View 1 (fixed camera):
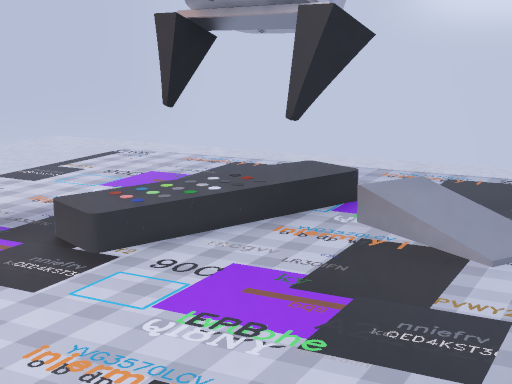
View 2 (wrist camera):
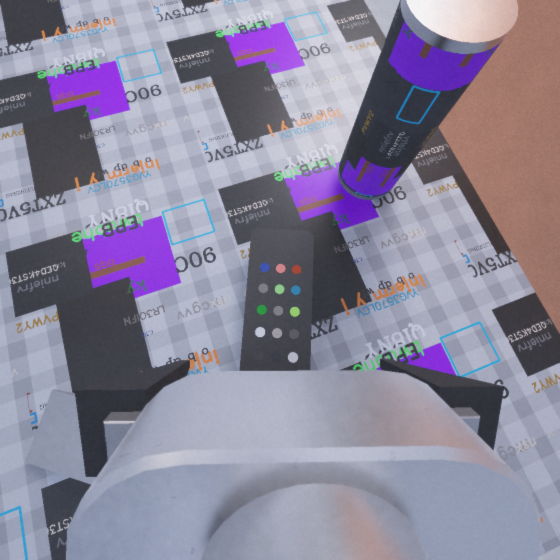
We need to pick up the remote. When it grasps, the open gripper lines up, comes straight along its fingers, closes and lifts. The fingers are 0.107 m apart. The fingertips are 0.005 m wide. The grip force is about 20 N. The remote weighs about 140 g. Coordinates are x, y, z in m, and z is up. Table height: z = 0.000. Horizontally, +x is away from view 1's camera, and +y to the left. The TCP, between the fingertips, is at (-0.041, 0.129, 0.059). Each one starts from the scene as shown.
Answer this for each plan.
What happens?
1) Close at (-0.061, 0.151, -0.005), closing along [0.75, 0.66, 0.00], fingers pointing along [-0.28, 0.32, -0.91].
A finger hits the table on the way in.
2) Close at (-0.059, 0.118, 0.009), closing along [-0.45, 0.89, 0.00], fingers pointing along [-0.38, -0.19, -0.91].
A finger hits the remote on the way in.
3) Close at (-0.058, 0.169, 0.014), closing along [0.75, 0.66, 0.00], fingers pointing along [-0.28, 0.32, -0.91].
It's held firmly, and lifts cleanly.
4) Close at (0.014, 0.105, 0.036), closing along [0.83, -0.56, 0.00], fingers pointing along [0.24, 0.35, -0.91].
The fingers miss it, and close on air.
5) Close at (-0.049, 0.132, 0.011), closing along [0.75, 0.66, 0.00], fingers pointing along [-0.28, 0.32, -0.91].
It's held firmly, and lifts cleanly.
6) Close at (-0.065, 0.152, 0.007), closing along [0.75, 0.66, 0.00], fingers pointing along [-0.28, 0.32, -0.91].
It's held firmly, and lifts cleanly.
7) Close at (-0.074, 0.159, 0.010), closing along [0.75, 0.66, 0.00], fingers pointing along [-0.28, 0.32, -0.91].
It's held firmly, and lifts cleanly.
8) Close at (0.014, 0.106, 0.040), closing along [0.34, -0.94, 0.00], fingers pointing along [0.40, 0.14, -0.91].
The fingers miss it, and close on air.
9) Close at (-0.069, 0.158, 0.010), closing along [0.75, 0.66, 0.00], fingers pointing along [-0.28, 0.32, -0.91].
It's held firmly, and lifts cleanly.
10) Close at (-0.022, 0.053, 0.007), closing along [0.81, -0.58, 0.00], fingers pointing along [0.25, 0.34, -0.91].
A finger catches its edge, and pushes it aside.
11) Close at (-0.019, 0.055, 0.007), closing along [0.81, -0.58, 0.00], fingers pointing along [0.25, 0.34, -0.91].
It slips out as the fingers close.
